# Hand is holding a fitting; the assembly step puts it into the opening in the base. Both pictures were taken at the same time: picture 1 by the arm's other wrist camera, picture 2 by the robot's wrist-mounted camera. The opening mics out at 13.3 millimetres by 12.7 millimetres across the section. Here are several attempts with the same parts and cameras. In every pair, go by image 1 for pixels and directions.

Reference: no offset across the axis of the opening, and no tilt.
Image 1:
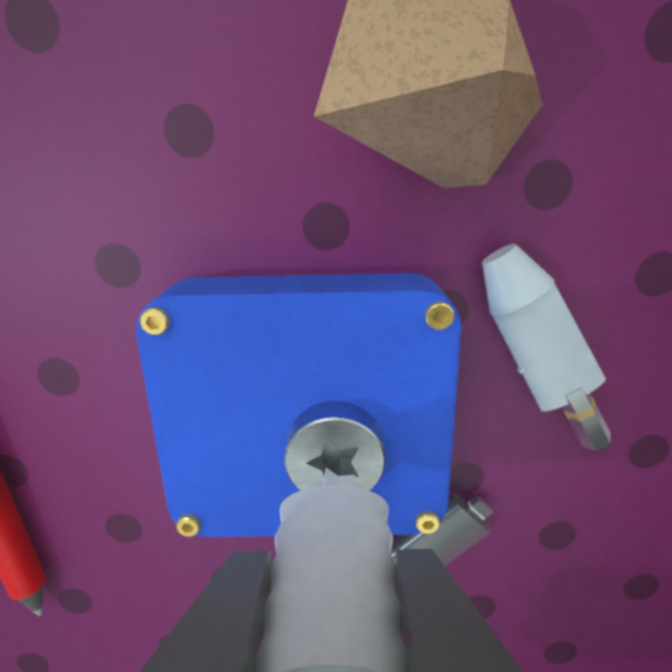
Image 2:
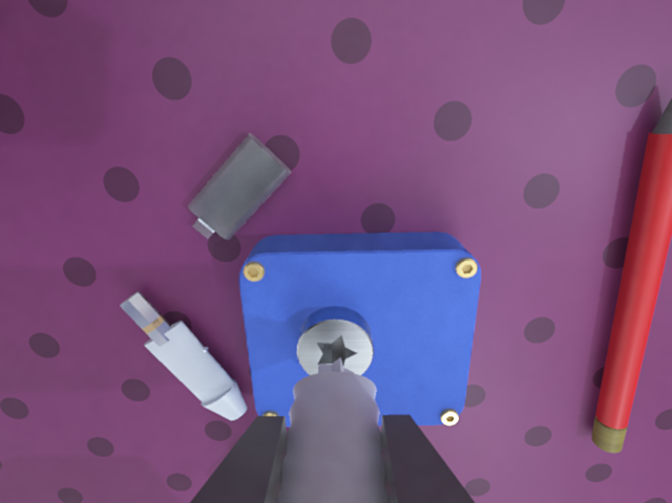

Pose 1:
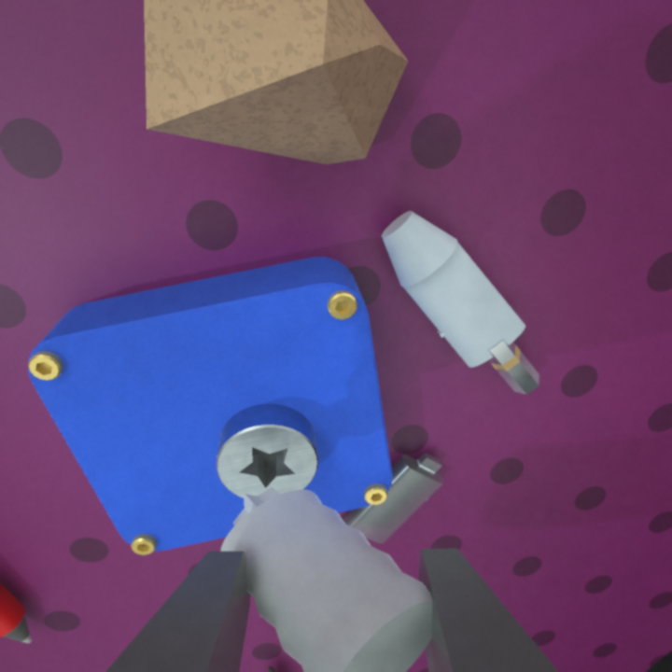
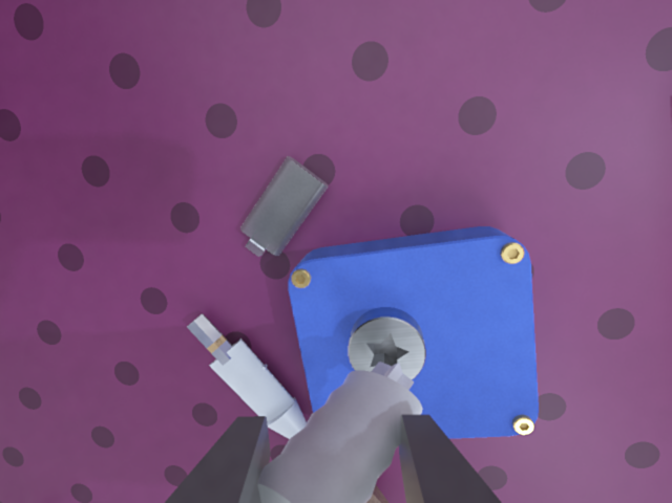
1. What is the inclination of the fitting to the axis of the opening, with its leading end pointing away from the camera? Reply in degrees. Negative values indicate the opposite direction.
+16
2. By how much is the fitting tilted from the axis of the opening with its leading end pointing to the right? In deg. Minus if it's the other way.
-27
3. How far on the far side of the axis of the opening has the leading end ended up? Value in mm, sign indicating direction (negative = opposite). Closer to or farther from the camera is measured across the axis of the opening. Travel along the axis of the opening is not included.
+1
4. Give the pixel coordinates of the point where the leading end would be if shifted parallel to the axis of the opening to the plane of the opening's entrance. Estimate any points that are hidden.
(257, 468)
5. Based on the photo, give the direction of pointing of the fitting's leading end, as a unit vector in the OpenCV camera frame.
[-0.58, -0.19, 0.80]

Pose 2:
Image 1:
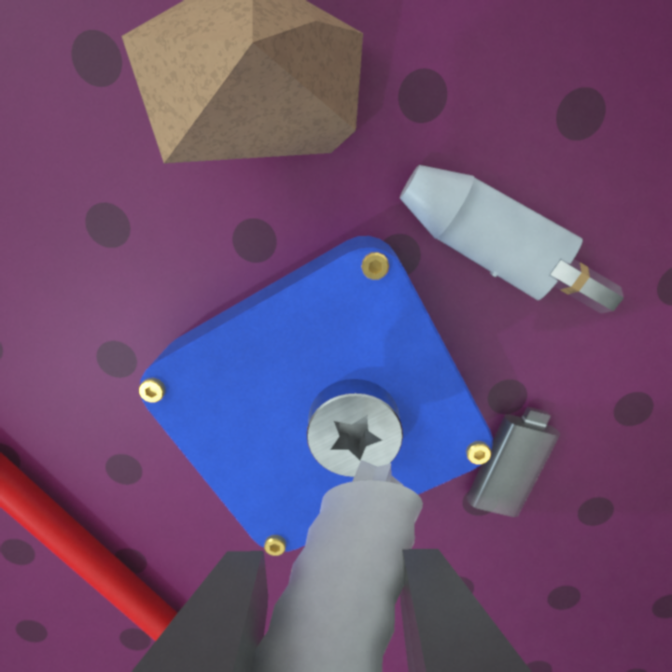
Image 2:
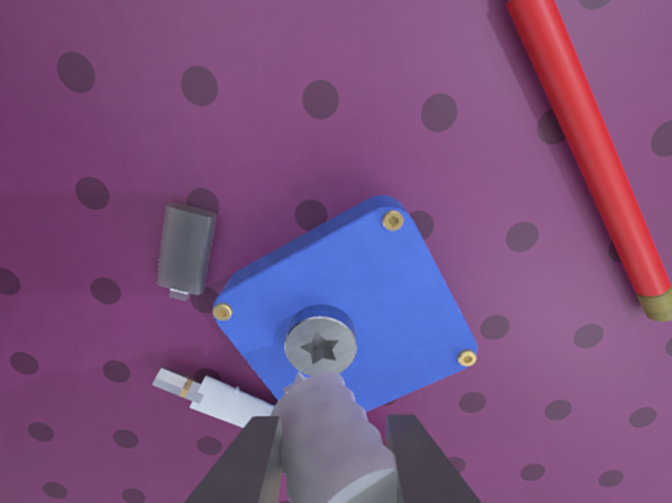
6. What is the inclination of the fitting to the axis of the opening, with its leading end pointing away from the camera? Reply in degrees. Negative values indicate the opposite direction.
-9
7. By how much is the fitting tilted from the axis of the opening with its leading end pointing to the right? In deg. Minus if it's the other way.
+20
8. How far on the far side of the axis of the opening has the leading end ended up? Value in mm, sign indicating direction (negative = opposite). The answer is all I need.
-1
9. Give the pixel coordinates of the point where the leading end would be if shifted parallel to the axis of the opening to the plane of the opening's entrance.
(373, 433)
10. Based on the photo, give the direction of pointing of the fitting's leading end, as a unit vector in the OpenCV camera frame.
[0.32, -0.50, 0.81]

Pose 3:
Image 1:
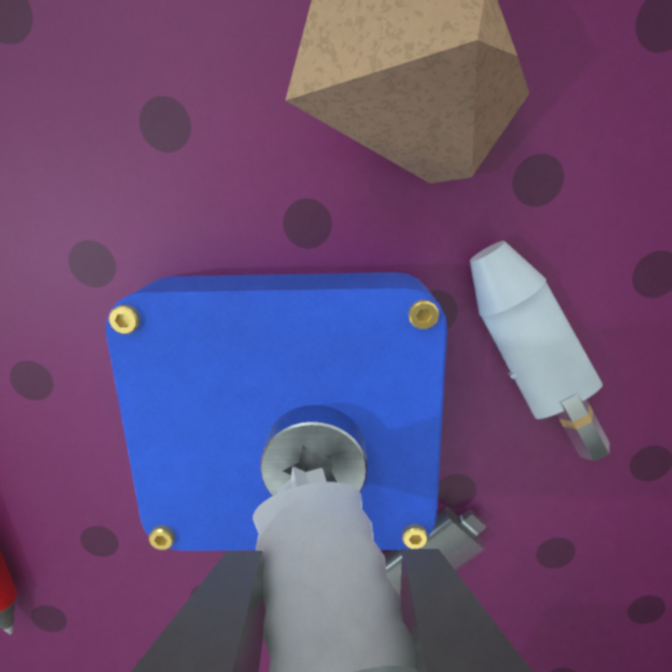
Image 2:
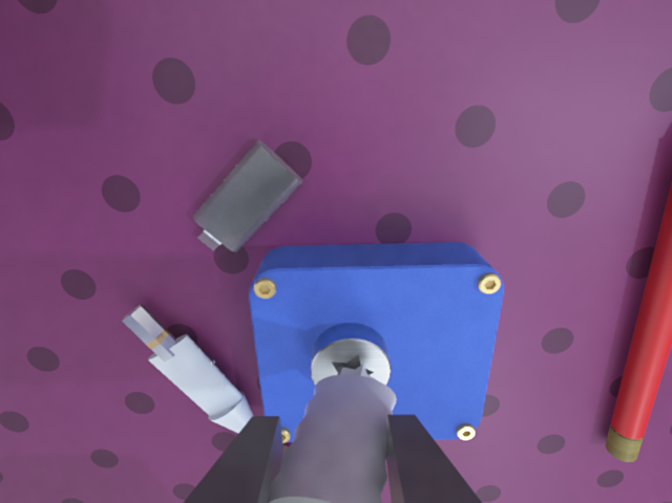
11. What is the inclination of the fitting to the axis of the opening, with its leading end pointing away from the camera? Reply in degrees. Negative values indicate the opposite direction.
-4
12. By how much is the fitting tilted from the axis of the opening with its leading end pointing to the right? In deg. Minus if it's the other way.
-14
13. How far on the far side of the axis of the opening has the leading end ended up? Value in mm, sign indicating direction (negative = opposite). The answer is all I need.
+1
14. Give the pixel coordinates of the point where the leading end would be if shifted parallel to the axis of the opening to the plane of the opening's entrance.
(303, 474)
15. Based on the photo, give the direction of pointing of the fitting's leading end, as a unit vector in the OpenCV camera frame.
[-0.22, -0.41, 0.89]

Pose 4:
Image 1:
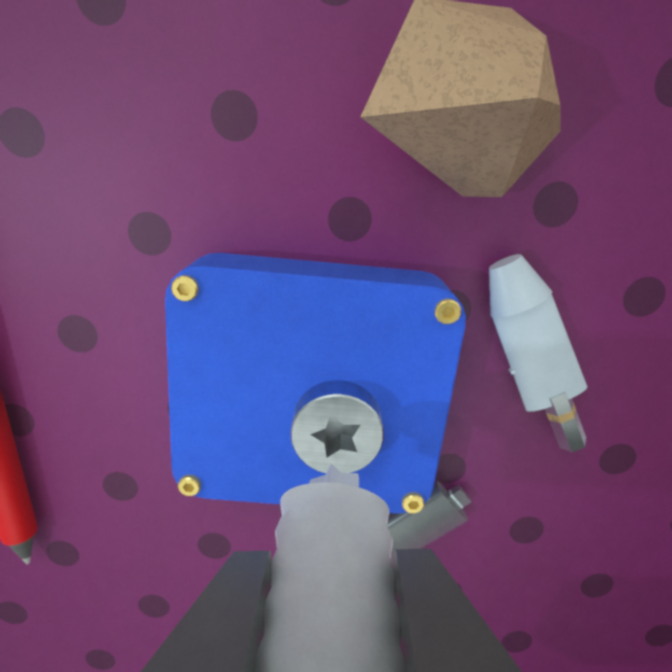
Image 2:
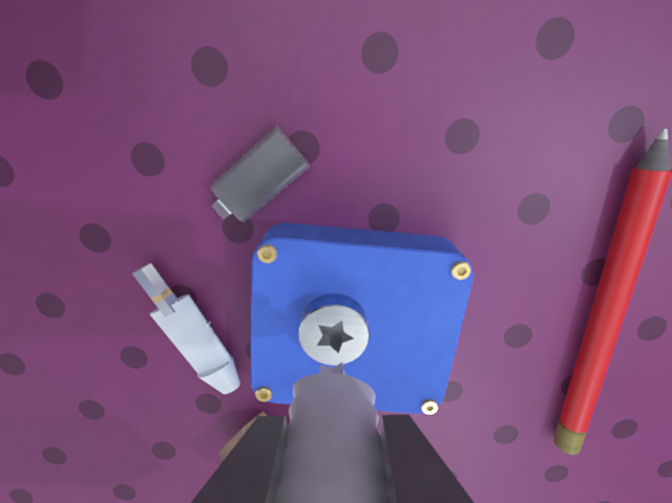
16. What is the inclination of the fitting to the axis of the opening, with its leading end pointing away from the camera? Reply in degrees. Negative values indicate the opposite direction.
-3
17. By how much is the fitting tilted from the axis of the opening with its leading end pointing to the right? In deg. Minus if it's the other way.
0
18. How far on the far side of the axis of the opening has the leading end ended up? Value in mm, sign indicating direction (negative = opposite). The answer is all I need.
-1
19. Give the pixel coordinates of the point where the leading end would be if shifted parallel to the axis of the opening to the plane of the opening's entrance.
(336, 434)
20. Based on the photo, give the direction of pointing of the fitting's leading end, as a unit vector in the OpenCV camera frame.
[0.01, -0.41, 0.91]

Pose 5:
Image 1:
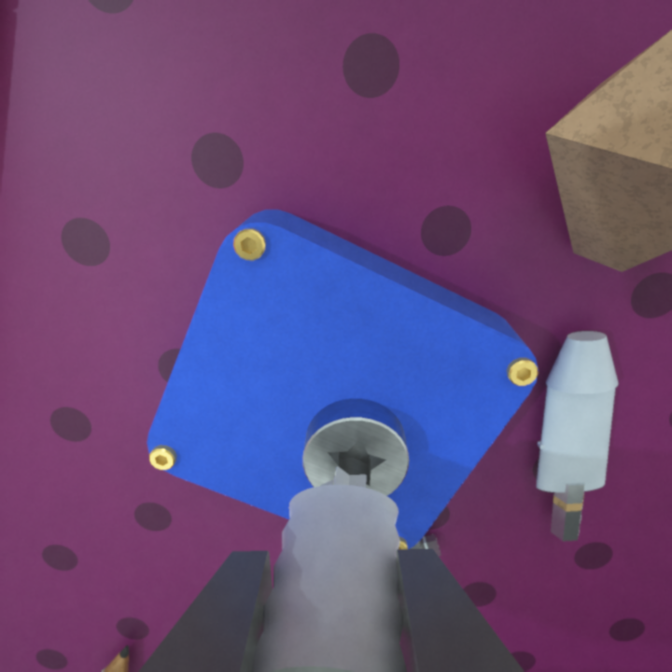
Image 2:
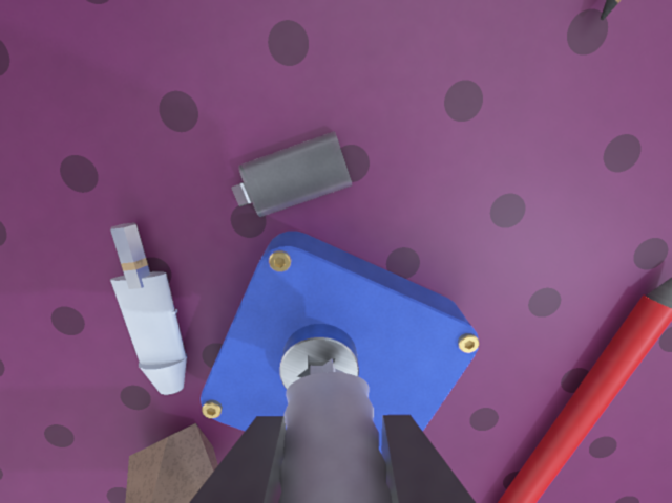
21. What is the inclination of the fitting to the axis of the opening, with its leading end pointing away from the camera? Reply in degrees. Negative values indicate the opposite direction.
+2
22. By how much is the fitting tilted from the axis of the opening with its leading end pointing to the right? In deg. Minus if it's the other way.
+3
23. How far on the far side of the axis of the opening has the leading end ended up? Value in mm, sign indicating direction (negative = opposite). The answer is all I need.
+3
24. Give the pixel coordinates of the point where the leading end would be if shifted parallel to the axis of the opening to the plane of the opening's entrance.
(345, 473)
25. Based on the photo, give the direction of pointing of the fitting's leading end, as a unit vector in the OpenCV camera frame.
[0.08, -0.37, 0.93]
